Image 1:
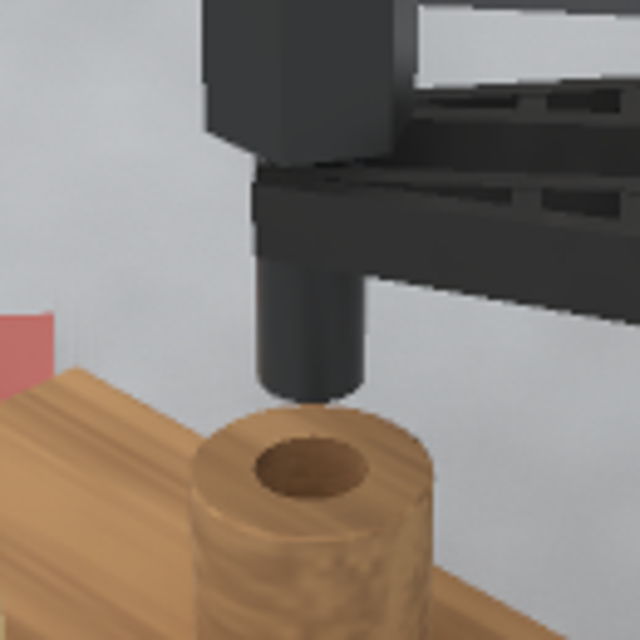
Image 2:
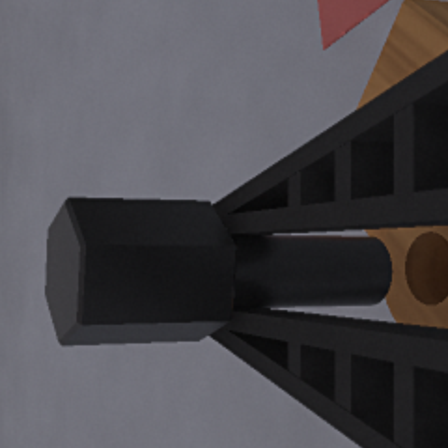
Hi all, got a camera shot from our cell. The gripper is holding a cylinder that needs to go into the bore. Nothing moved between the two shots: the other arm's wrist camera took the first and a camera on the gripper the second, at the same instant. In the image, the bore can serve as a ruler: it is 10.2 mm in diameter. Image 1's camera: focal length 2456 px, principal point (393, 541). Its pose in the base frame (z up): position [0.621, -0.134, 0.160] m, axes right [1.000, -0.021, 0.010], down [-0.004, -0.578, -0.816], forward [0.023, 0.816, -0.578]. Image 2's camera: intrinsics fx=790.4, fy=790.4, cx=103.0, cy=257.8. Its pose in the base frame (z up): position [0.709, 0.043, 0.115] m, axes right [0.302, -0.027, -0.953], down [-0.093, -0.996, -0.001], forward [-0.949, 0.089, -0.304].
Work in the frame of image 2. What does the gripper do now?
It's lined up and straight, so push it straight in.
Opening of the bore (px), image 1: (311, 467)
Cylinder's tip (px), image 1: (311, 375)
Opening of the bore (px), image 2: (429, 268)
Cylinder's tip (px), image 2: (369, 270)
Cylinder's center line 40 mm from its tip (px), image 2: (84, 272)
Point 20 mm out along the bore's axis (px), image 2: (303, 269)
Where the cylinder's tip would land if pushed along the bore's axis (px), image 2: (430, 270)
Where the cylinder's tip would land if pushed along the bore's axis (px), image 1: (312, 469)
